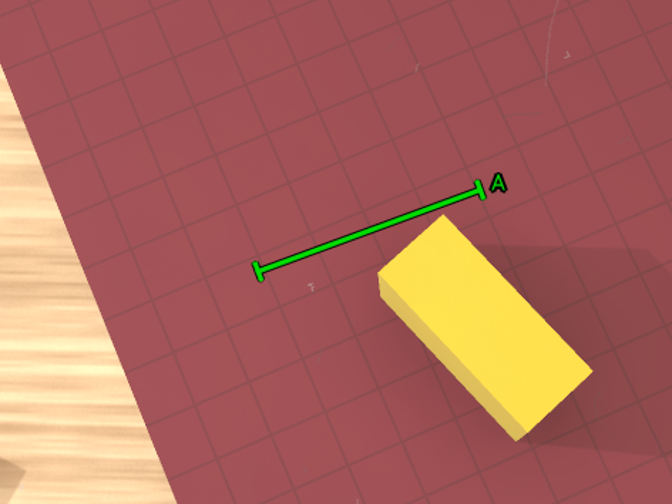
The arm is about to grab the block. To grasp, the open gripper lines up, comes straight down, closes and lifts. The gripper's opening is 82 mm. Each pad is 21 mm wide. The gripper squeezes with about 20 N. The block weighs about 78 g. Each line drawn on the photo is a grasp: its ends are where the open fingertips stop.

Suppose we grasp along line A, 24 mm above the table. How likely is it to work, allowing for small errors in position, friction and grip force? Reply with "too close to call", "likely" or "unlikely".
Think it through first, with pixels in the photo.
Open fingertips: (258, 271) and (480, 189)
Way in: clear.
The fingers overlap it by 17 mm from their tips.
They only catch its edge, so the first finger pushes it aside.
Answer: unlikely
